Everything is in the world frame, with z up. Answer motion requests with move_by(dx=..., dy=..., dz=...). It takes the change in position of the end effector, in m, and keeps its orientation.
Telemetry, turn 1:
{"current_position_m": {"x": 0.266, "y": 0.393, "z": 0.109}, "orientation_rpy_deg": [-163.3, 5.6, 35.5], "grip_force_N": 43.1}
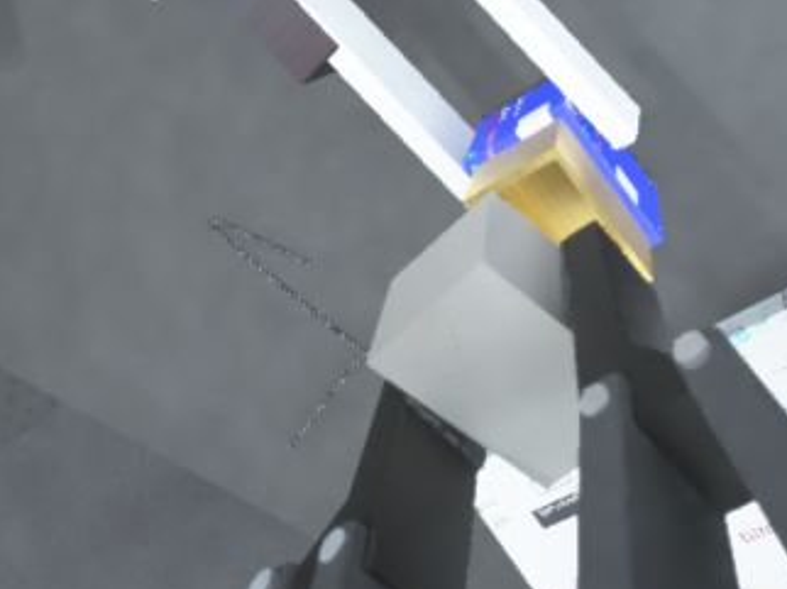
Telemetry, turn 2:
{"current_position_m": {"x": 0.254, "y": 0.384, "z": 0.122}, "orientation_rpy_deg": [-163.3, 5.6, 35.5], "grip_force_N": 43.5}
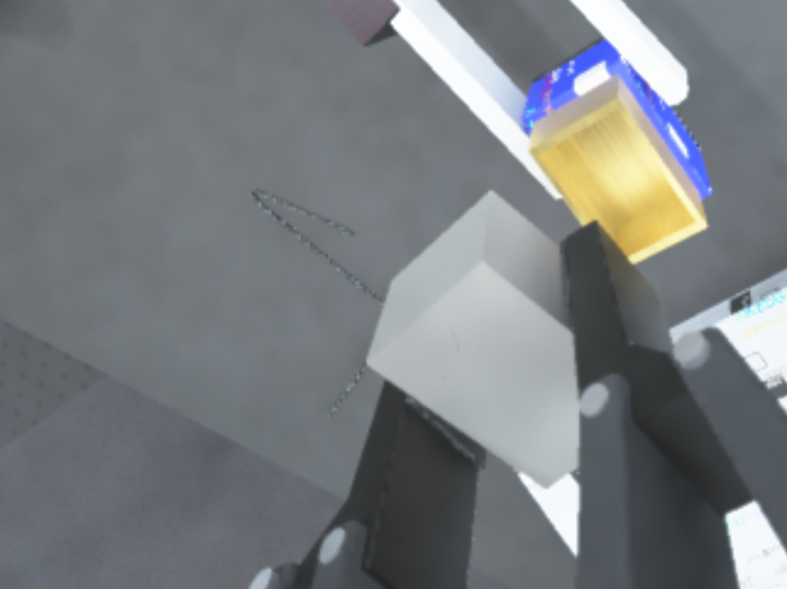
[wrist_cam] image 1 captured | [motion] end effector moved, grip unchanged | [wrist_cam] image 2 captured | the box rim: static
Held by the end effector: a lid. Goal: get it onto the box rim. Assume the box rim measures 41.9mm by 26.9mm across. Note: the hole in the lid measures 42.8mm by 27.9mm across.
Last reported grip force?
43.5 N
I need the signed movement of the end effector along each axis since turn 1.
{"x": -0.012, "y": -0.009, "z": 0.013}
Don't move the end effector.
move_by(dx=0.000, dy=0.000, dz=0.000)
